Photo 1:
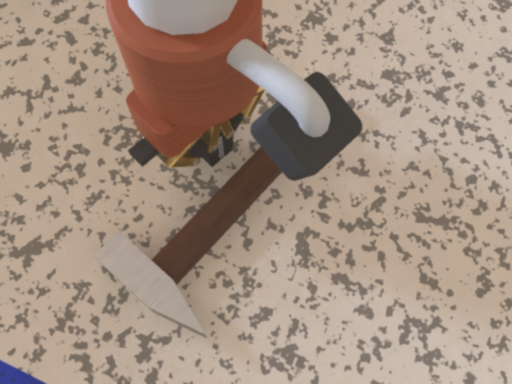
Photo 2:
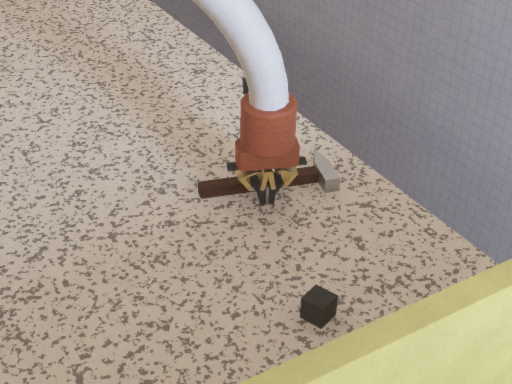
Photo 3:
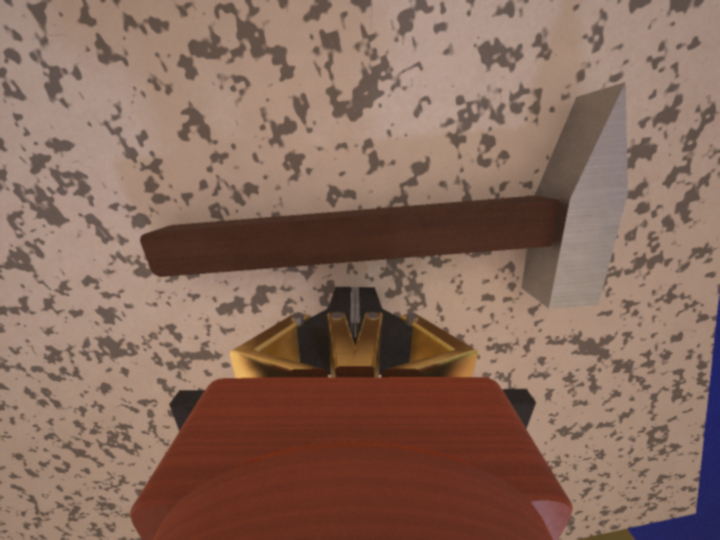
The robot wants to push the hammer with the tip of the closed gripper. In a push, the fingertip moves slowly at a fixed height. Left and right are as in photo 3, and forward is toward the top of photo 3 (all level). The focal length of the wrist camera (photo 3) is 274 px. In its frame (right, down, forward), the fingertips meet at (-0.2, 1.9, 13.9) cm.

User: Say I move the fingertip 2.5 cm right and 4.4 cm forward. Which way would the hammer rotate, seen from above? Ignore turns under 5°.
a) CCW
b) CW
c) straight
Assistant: b

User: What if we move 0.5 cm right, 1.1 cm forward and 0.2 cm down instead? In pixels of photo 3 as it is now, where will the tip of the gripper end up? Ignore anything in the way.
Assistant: (364, 285)

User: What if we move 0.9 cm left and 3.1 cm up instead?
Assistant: (333, 344)

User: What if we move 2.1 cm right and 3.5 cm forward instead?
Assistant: (400, 240)
